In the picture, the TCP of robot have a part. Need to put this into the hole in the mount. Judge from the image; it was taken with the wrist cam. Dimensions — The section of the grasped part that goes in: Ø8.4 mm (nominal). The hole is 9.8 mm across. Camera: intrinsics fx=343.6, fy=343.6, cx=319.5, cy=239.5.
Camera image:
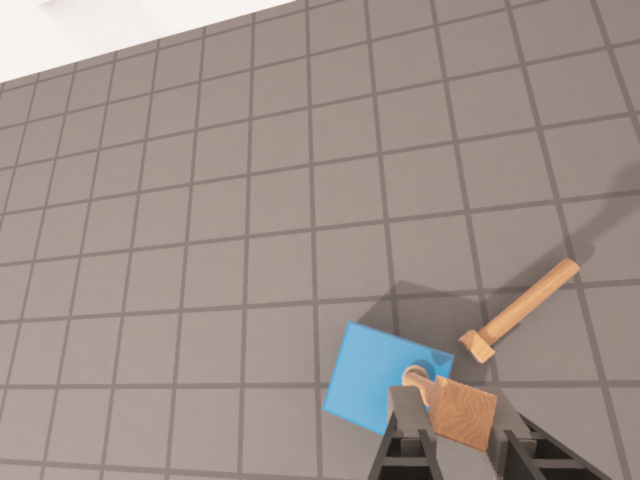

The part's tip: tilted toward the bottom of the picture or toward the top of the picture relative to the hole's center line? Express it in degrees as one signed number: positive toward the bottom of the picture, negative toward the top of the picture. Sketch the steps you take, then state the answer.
Tip at (411, 382)
50 mm back along its center line: (443, 401)
If it were straight, that would be at (411, 399)
The difference has a component of 1.4 px toward the bottom of the picture
At about 3.41 px/mm, that's 1.4 / 3.41 = 0.4 mm
Its back end leans asin(0.4 / 50) = 0° that way
Final answer: 0
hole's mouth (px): (415, 379)
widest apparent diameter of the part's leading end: 20 px
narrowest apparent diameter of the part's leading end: 18 px
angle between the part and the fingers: 31°
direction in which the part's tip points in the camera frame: [0.05, 0.27, 0.96]
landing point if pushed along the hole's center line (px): (411, 380)
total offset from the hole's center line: 2.0 mm
